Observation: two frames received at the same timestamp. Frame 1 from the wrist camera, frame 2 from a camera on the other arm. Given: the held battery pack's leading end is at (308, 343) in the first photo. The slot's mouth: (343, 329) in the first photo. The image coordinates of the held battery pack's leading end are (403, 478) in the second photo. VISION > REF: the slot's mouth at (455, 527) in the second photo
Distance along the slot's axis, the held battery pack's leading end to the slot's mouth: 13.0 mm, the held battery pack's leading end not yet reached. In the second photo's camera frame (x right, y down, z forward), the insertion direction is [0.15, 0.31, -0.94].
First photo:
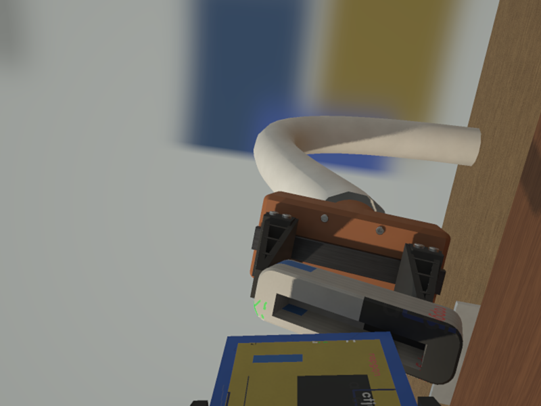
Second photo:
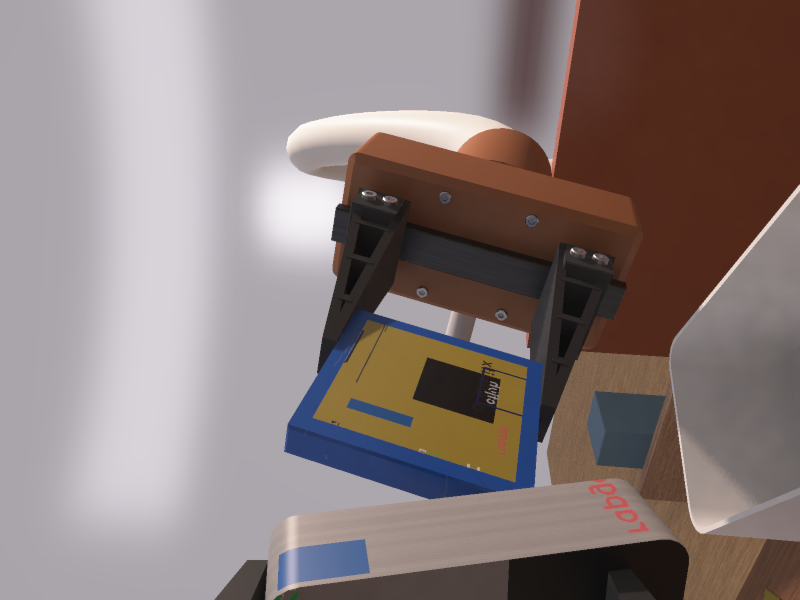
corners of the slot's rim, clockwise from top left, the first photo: (276, 293), (427, 344), (420, 370), (271, 315)
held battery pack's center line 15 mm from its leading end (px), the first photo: (309, 371)
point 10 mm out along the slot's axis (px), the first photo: (336, 338)
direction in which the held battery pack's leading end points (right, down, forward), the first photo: [0.05, -0.29, 0.96]
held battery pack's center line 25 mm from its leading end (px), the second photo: (425, 410)
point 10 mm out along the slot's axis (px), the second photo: (445, 498)
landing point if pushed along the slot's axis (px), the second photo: (413, 514)
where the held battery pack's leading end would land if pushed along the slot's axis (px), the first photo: (318, 331)

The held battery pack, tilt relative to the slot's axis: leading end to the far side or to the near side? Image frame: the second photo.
far side

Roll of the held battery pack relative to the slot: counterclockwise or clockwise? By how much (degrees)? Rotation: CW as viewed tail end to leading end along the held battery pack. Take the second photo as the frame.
12.6° counterclockwise

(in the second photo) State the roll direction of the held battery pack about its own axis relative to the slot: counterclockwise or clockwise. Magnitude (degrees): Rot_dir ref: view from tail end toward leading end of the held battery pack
12.6° counterclockwise

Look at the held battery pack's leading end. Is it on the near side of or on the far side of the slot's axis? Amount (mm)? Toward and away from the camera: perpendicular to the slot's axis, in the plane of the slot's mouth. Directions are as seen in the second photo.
7 mm to the near side

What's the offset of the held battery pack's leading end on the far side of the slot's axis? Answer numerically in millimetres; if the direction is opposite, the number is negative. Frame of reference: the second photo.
-7

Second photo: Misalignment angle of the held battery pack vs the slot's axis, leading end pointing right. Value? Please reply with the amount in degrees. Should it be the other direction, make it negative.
-24.4

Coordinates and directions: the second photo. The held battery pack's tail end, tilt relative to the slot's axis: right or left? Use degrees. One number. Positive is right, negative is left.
24.4

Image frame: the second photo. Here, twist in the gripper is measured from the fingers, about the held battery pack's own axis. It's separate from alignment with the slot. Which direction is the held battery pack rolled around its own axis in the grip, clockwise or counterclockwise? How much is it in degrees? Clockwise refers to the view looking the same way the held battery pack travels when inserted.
0.0°

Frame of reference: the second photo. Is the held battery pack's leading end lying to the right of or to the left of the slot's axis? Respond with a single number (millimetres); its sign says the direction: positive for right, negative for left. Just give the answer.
-8

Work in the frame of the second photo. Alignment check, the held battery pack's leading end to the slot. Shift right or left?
right

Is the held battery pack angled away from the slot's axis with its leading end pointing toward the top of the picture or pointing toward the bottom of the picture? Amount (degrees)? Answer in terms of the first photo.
14.0° up

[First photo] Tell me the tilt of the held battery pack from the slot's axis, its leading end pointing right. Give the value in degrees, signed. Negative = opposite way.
-19.9

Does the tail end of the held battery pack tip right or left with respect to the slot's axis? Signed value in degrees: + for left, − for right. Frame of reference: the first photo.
-19.9
